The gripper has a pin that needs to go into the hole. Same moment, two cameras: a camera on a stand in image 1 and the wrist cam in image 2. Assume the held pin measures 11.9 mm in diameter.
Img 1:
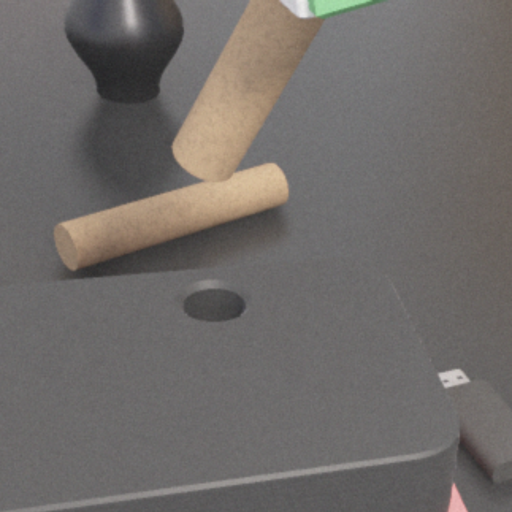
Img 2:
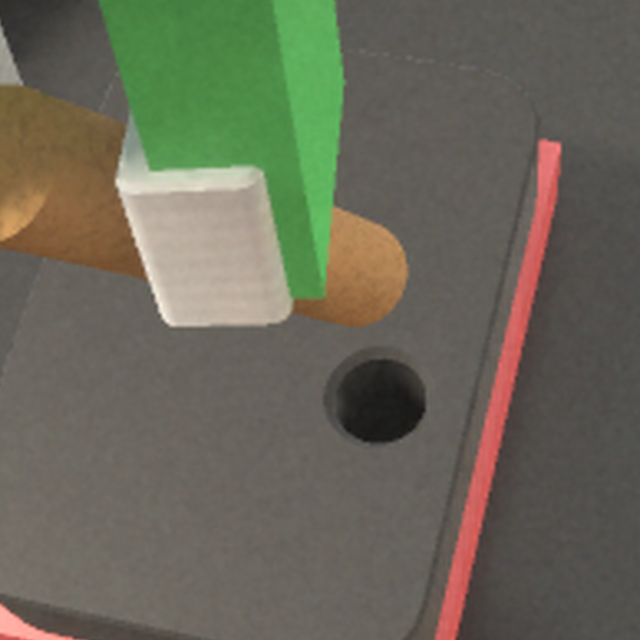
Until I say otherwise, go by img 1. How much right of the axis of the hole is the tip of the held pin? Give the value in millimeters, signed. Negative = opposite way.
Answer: -1.4

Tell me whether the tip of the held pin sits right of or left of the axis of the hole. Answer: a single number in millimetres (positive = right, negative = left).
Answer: -1.4

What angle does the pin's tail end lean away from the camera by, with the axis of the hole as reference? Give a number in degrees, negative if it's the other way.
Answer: -12.3

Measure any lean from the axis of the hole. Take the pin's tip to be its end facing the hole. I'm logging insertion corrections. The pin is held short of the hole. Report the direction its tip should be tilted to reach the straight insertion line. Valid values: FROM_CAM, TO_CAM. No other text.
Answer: TO_CAM

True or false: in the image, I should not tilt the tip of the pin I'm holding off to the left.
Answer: True
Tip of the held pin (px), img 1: (203, 158)
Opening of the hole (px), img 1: (214, 300)
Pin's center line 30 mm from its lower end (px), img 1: (275, 32)
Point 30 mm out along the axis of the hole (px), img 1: (211, 163)
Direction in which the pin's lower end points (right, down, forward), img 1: [-0.53, 0.60, 0.60]
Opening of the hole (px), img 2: (379, 396)
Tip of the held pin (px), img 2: (357, 274)
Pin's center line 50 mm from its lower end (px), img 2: (91, 190)
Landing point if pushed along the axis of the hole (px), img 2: (380, 386)
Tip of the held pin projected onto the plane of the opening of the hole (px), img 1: (206, 301)
